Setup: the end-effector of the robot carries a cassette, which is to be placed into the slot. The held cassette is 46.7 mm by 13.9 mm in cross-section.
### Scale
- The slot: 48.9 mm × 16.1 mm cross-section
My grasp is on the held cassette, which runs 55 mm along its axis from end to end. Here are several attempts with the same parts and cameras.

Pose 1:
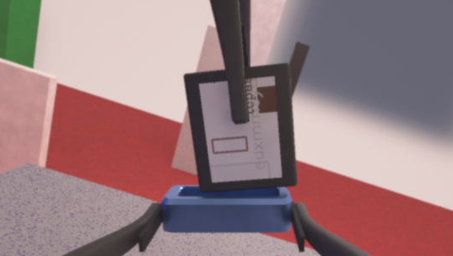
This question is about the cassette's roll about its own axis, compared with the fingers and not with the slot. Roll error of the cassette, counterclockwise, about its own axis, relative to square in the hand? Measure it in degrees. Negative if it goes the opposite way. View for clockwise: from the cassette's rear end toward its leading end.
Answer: +2.2

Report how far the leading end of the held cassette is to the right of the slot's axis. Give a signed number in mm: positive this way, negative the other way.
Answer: +9.6

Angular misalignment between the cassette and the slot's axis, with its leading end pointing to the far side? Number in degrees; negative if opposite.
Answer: -1.7

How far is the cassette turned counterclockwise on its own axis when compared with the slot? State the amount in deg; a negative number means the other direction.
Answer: -4.3
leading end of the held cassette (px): (248, 186)
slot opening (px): (229, 191)
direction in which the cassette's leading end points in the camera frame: [0.10, 0.96, 0.28]

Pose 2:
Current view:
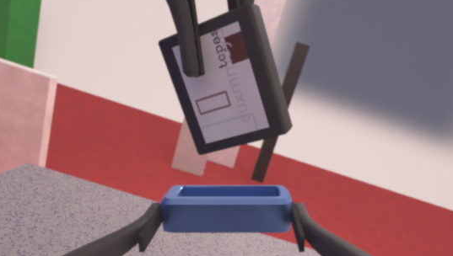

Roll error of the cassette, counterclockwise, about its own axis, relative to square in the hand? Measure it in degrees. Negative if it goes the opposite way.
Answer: +29.4

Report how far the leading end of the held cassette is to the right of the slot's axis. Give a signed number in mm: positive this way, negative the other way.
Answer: +7.7

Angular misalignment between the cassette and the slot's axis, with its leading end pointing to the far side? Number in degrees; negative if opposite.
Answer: -1.1

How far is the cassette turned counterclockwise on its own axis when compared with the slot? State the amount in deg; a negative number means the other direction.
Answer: -19.3
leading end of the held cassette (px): (244, 142)
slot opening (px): (229, 191)
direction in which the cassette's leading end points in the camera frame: [0.30, 0.91, 0.28]

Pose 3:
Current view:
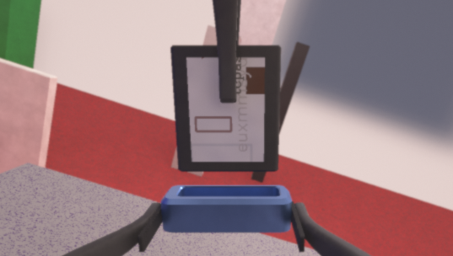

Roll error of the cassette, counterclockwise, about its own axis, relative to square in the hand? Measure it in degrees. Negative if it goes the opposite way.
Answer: 0.0

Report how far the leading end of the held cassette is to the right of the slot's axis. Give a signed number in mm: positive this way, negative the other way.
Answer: 0.0

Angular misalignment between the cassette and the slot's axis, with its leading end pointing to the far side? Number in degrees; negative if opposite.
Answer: 0.0

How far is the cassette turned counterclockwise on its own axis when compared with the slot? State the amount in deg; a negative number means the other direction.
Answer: 0.0
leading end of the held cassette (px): (228, 168)
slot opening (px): (229, 191)
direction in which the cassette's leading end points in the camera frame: [0.00, 0.95, 0.30]

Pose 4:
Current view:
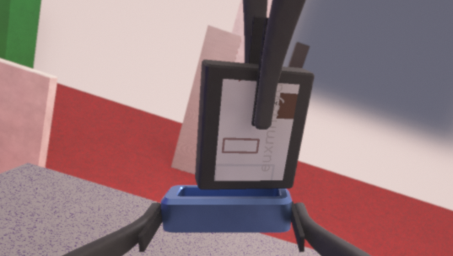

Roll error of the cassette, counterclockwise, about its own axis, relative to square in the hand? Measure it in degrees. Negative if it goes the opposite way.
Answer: 0.0

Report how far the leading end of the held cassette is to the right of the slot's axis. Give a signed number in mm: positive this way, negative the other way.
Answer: +7.3

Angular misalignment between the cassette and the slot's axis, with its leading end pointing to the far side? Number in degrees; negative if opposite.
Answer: +9.2

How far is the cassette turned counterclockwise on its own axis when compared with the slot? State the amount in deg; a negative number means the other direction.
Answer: +16.4
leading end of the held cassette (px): (244, 183)
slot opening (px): (229, 191)
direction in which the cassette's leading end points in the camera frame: [-0.12, 0.89, 0.44]
